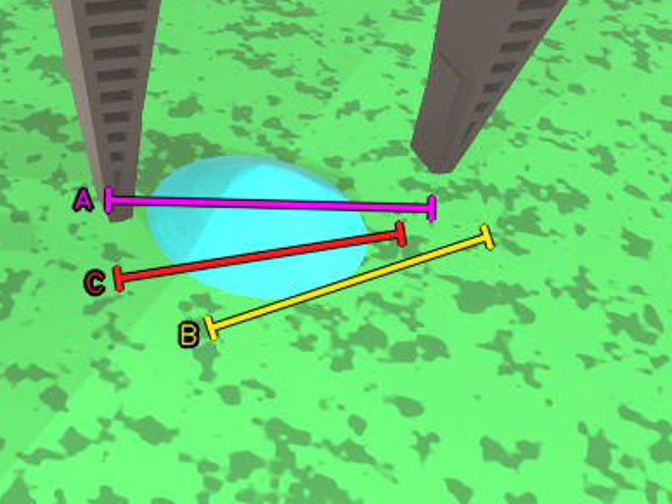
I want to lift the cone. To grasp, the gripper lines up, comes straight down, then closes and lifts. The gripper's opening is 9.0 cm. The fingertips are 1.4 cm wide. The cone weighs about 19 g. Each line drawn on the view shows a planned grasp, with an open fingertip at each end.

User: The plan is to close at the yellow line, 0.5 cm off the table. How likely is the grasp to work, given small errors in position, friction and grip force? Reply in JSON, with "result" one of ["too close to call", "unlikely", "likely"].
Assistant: {"result": "unlikely"}
